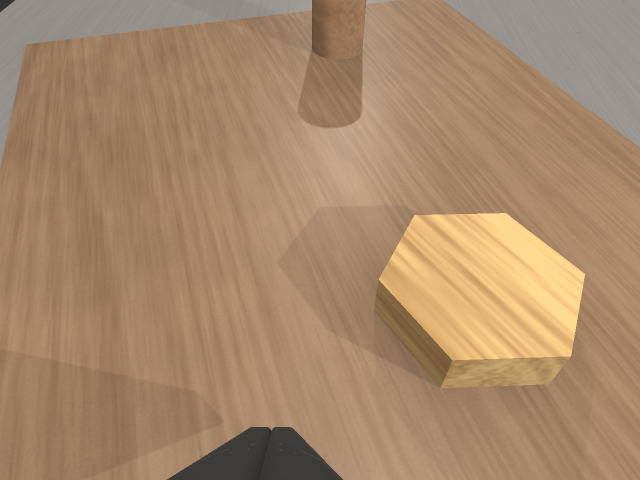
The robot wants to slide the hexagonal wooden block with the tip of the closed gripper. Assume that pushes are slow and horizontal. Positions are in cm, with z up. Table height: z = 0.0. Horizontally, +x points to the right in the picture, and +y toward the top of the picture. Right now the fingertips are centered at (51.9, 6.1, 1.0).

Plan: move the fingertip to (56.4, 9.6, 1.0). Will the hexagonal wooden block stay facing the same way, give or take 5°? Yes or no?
Yes

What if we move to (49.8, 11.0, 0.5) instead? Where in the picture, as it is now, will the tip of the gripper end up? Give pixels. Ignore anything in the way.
(217, 282)

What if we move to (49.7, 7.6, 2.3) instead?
(178, 349)

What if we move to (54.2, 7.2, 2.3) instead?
(372, 368)

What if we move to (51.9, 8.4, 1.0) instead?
(279, 347)

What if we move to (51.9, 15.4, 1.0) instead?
(289, 180)

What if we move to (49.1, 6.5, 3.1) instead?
(134, 375)
